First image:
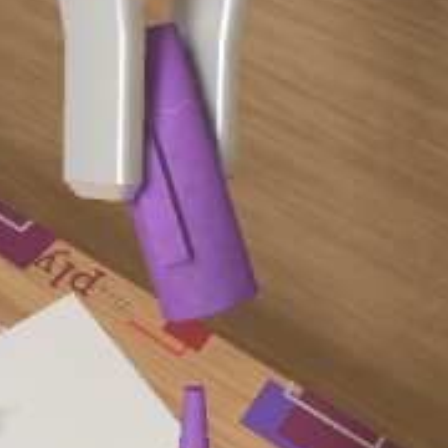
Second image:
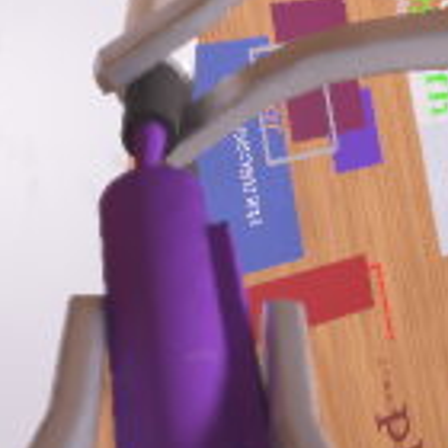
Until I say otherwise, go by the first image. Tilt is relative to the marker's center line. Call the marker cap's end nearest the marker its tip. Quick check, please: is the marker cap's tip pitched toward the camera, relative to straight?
Yes

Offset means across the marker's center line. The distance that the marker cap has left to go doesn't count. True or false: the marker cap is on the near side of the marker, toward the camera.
True

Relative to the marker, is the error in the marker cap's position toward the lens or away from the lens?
Toward the lens

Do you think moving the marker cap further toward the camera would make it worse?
Yes

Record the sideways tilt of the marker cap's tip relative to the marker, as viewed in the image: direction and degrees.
Right, 18°

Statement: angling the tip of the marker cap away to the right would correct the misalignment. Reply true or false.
false

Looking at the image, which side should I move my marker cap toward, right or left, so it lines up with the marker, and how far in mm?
Left, 2.1 mm

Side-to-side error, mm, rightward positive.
2.1 mm

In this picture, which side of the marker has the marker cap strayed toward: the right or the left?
It has strayed toward the right.
